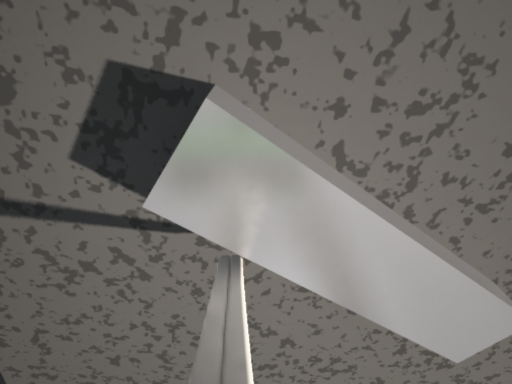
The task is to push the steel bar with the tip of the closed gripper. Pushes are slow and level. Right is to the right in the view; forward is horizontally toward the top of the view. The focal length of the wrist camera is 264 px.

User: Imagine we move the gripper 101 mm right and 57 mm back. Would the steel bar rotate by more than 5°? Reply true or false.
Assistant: false

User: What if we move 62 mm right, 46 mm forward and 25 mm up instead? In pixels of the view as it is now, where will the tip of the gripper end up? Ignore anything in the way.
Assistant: (429, 196)

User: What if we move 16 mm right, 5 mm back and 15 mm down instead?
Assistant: (263, 242)

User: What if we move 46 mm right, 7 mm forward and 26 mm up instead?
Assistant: (351, 291)
